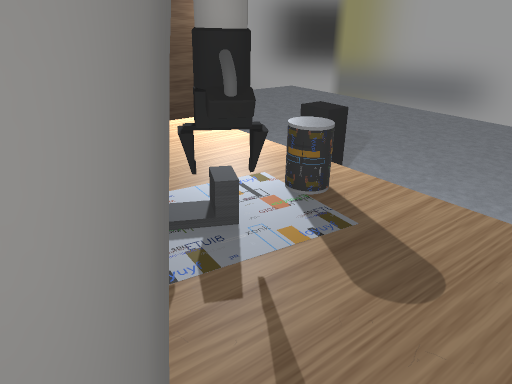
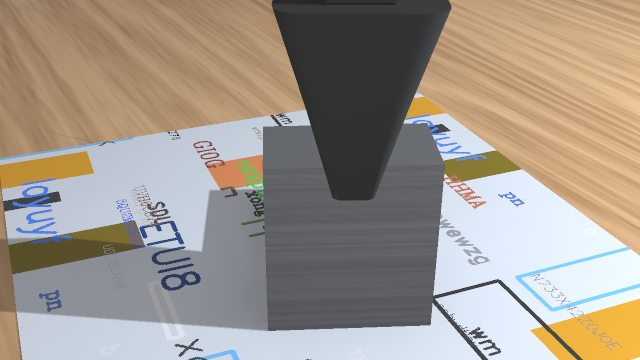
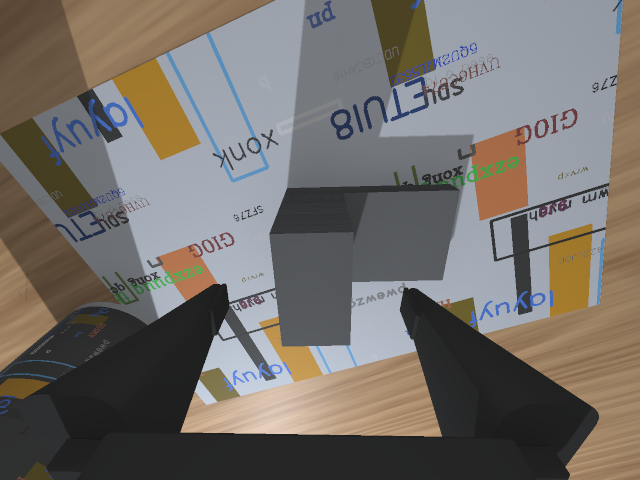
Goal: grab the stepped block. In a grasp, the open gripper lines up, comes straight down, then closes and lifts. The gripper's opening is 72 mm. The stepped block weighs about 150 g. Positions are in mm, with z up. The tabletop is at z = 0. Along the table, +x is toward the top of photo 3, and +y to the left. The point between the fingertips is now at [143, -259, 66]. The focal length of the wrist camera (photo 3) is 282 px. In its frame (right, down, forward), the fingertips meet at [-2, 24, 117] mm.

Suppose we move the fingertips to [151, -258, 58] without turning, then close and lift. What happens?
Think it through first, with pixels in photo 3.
Open fingertips: [229, 267] and [396, 271]
Their height above the table: 58 mm
Way in: clear.
The fingers overlap it by 6 mm from their tips.
Width at the pads: 32 mm
Once gripped, the pads press on it head-on.
Weight: about 150 g
Center of mass: [339, 250], 17 mm horizontally from the middle of where it's gripped
The pads can hold that.
Answer: It's held firmly, and lifts cleanly.
